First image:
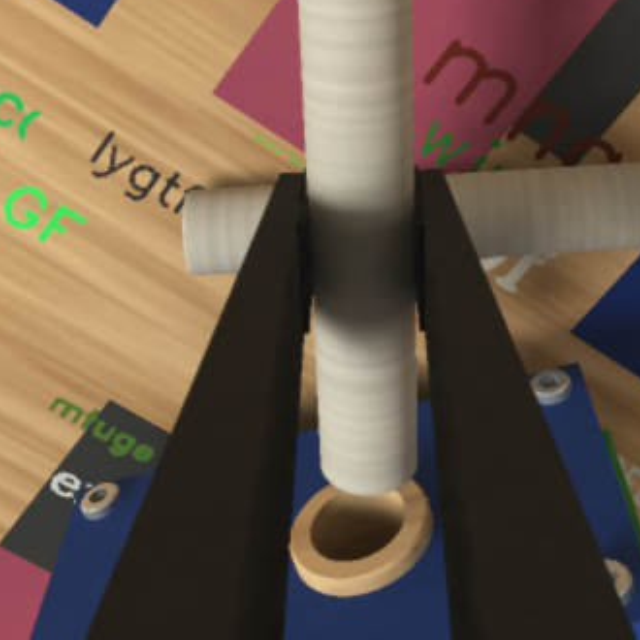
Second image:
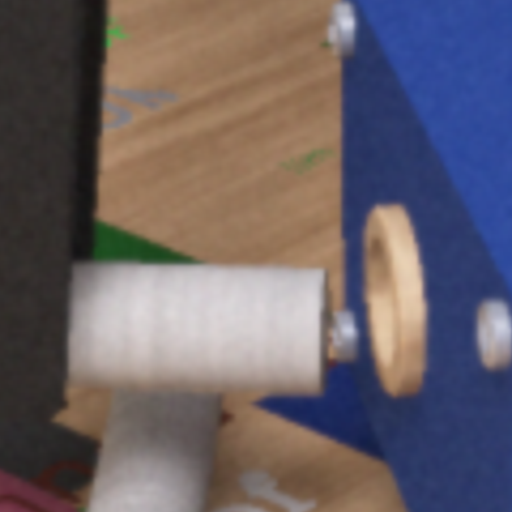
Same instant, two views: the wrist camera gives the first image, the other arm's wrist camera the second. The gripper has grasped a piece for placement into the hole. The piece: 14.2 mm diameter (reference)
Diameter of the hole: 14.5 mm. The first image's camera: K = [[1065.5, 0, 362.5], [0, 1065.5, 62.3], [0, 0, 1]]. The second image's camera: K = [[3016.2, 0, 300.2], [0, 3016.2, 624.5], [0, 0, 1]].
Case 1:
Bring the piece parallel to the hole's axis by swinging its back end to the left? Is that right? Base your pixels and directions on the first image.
Yes
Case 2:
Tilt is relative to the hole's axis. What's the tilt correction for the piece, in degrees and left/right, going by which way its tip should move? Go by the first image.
15° right
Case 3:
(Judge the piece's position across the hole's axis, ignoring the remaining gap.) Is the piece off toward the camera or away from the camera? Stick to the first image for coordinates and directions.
away from the camera
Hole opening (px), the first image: (357, 521)
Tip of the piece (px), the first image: (369, 460)
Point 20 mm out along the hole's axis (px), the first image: (315, 410)
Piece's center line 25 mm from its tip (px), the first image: (364, 313)
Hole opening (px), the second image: (381, 302)
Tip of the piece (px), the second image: (324, 332)
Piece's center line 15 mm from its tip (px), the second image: (192, 328)
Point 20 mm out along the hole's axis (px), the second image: (202, 319)
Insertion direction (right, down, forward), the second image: [0.98, -0.11, 0.14]
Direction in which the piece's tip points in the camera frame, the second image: [1.00, 0.04, -0.08]
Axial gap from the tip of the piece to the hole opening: 6 mm
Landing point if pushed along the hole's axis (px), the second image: (375, 327)
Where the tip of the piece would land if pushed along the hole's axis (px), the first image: (380, 490)
